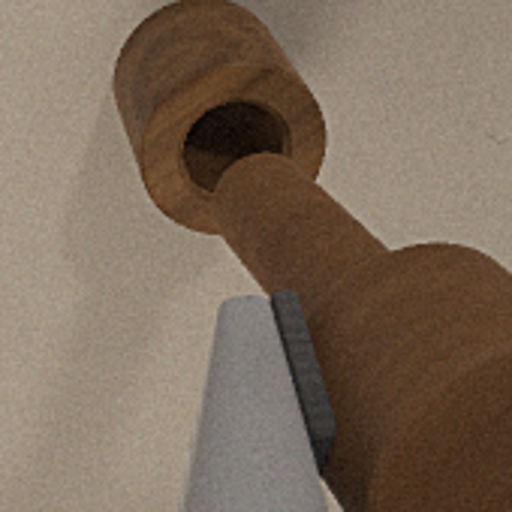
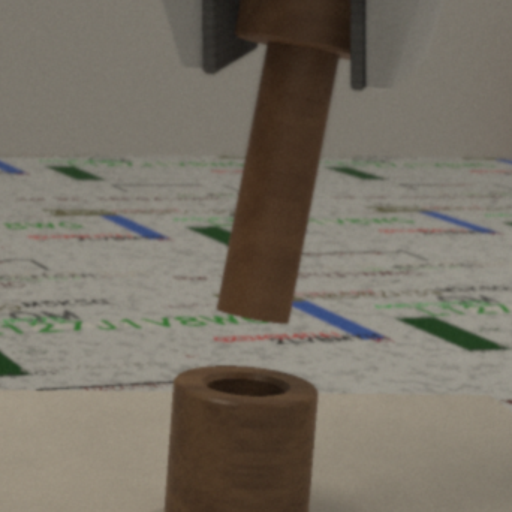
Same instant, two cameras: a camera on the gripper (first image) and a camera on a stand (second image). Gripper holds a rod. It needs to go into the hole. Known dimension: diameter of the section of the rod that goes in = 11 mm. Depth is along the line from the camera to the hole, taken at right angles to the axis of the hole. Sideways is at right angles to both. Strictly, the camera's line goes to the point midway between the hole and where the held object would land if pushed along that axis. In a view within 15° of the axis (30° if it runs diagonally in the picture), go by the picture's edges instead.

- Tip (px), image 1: (260, 202)
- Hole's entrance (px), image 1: (235, 152)
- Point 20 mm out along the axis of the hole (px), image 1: (278, 240)
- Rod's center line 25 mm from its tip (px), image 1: (343, 292)
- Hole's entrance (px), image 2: (245, 383)
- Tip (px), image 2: (252, 316)
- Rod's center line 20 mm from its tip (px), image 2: (277, 183)
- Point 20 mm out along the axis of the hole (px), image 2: (256, 252)
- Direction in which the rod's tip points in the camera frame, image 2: [-0.19, 0.98, -0.01]
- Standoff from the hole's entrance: 10.6 mm
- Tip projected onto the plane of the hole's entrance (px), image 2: (247, 385)
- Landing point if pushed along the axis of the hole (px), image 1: (238, 158)

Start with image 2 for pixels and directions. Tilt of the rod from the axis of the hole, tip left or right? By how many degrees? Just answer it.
6° left

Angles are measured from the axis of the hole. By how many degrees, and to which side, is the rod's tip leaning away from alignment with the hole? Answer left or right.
6 degrees, left

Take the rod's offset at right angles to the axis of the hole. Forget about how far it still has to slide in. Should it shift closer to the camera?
No

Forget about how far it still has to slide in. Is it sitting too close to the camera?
Yes

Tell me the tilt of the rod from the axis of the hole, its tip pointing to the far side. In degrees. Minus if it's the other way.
-7

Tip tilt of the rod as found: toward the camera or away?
As found, the tip is tilted 7° toward the camera.

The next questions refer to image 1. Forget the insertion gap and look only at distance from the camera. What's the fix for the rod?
Move it toward the camera.

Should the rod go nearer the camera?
Yes
